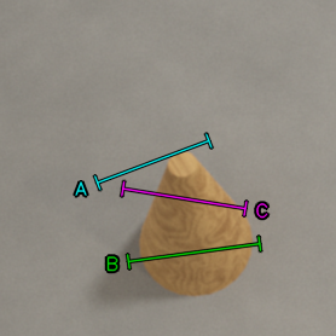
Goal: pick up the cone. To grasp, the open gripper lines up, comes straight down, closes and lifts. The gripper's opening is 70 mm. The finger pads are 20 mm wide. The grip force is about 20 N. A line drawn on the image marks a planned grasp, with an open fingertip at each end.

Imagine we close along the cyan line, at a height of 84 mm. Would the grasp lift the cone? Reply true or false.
false
